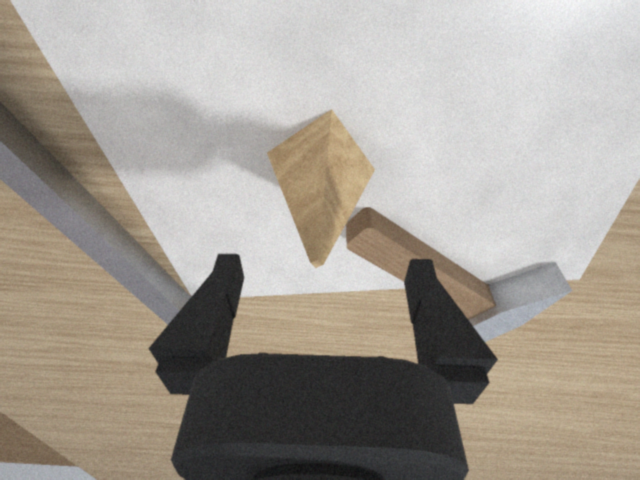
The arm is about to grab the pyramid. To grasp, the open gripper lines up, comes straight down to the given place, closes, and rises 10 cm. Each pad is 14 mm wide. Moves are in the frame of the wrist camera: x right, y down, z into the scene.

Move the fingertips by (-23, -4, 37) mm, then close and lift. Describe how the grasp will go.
A finger catches its edge, and pushes it aside.
